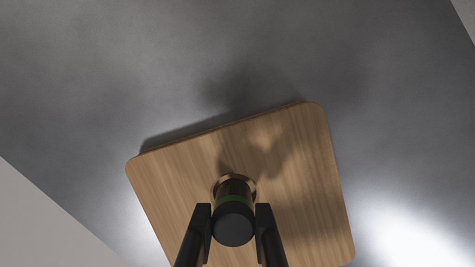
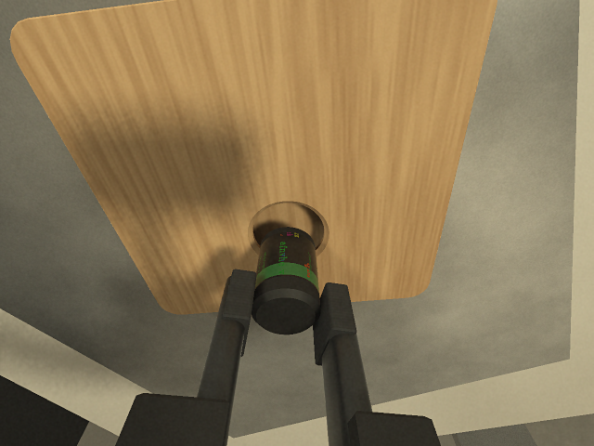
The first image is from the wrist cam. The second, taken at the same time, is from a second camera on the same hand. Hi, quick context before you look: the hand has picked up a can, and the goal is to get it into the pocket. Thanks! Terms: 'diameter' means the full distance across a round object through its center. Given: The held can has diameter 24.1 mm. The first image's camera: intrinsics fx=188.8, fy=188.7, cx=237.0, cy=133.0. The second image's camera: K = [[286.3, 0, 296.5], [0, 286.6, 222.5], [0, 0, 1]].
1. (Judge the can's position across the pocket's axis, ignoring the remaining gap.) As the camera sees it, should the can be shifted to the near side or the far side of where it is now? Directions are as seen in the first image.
the far side
